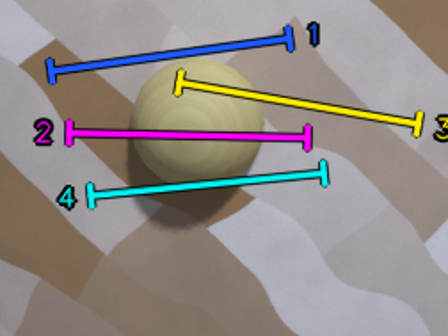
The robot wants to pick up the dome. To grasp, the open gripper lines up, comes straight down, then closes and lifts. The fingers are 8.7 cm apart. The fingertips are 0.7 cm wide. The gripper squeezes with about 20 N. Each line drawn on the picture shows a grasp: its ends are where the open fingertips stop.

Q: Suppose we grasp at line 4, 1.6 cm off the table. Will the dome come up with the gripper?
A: No
